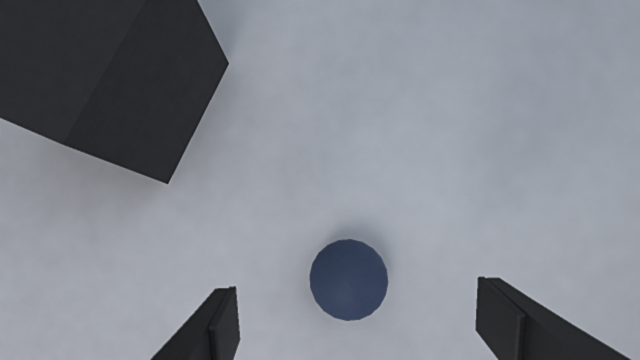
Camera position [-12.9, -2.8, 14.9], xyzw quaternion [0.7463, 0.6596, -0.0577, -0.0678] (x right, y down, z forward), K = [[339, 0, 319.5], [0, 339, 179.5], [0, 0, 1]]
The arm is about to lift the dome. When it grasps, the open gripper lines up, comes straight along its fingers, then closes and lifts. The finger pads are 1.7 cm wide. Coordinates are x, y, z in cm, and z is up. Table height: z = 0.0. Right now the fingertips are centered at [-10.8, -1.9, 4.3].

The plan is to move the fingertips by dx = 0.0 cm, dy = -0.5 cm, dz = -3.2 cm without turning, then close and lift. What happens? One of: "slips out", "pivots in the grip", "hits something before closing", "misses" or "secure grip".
slips out
